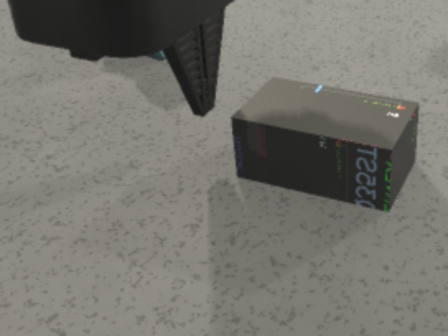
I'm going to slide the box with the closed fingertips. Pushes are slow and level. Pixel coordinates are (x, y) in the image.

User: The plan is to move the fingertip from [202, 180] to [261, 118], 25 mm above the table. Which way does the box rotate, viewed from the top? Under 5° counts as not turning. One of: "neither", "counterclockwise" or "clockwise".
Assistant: clockwise
